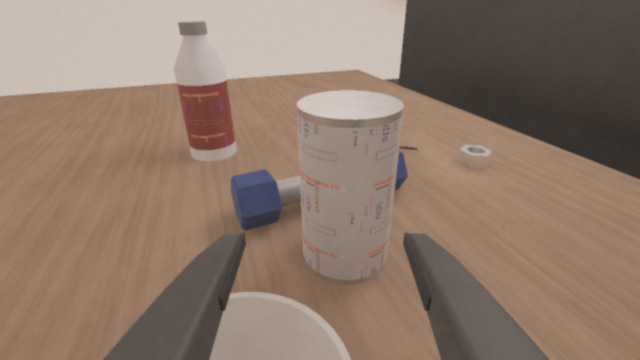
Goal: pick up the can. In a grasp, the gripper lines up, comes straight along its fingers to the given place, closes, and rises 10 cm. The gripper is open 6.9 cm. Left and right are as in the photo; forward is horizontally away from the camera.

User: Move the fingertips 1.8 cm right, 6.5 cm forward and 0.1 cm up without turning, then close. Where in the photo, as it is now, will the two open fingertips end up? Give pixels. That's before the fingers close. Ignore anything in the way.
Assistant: [296, 169] and [410, 169]

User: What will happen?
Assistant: It slips out as the fingers close.

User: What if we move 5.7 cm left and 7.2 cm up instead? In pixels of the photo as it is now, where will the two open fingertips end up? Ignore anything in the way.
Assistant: [51, 69] and [255, 67]

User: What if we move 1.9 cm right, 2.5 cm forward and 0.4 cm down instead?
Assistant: [293, 212] and [429, 212]

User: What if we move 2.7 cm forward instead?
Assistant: [256, 204] and [391, 204]

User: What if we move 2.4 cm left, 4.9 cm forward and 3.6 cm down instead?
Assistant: [229, 235] and [340, 235]

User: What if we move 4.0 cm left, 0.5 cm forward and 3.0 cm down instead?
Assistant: [173, 282] and [312, 282]

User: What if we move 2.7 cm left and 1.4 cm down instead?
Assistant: [190, 263] and [341, 263]

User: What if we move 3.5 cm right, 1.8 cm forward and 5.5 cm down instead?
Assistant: [325, 295] and [448, 295]
